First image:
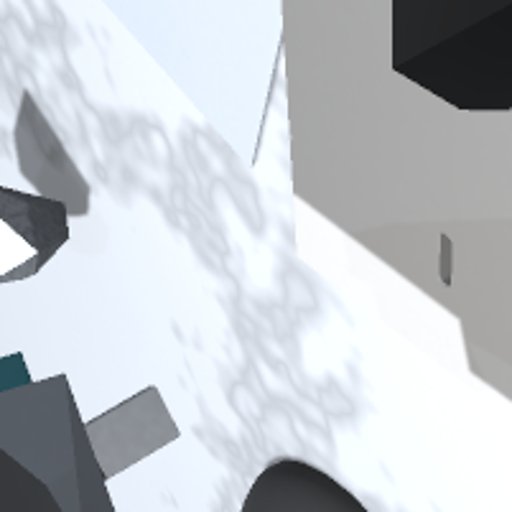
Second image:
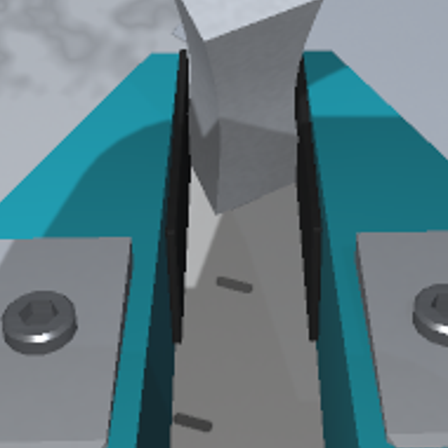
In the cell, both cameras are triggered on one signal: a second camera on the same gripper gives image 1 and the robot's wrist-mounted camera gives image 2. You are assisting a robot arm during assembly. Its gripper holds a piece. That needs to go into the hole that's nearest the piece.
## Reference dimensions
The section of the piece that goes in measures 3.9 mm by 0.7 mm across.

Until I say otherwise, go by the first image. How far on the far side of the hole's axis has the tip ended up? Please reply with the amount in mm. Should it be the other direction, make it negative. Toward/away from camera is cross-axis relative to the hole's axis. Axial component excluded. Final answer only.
-1.1
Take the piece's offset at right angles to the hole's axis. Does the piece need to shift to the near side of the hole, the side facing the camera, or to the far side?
far
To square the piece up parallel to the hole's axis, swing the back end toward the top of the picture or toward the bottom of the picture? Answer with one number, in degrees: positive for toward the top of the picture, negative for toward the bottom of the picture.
0.0
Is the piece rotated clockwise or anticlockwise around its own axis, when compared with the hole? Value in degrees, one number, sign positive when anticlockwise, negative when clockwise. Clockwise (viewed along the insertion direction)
40.3
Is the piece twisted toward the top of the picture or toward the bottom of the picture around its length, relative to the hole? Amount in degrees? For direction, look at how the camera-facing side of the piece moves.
up, 40.3°
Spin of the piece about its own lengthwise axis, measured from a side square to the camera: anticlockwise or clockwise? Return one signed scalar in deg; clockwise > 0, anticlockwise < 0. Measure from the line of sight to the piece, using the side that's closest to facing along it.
9.3
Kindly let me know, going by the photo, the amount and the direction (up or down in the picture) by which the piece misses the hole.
Up, 0.8 mm
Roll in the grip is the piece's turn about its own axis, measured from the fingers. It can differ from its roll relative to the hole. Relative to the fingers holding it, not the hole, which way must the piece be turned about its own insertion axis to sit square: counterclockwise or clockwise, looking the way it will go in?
Clockwise
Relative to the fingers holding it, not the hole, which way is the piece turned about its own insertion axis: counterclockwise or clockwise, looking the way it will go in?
Counterclockwise
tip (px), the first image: [166, 410]
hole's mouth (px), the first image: [444, 260]
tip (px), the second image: [244, 201]
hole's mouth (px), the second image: [234, 284]
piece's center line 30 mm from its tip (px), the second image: [241, 36]
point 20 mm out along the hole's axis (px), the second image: [231, 213]
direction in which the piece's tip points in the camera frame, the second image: [-0.01, 0.53, 0.85]
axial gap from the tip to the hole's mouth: 23.9 mm
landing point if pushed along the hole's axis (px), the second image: [245, 287]
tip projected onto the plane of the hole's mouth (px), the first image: [445, 245]
